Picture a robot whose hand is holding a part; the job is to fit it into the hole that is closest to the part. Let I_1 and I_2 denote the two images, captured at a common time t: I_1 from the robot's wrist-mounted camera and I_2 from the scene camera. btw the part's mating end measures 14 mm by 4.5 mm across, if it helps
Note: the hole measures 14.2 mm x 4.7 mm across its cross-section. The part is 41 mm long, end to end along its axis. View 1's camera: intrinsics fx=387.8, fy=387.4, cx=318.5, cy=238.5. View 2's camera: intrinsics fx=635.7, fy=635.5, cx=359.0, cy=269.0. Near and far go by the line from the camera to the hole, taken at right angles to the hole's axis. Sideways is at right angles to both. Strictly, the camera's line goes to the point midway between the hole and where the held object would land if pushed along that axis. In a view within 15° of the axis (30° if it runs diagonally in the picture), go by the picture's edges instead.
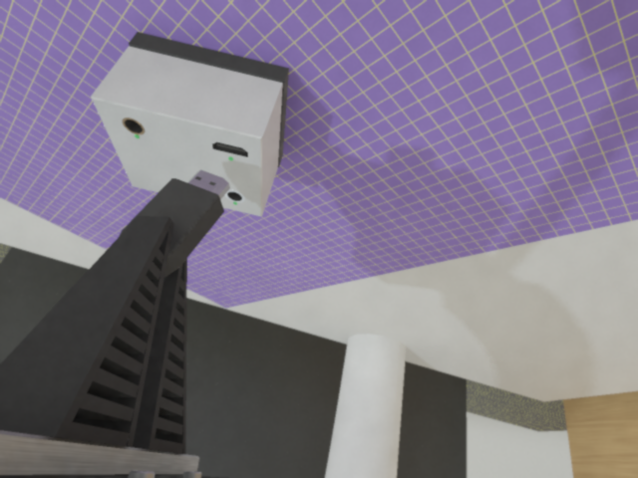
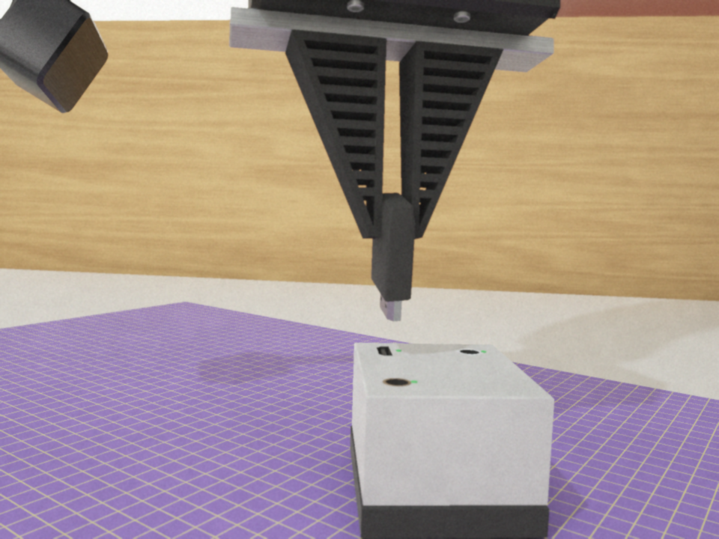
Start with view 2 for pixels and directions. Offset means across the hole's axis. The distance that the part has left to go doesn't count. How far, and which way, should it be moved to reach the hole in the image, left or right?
1 mm left
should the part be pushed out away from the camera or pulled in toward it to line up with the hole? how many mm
pushed out away from the camera, 2 mm
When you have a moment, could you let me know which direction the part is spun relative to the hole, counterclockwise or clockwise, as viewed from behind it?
Counterclockwise
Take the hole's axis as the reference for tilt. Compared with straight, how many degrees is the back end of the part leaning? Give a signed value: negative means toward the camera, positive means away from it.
-15°
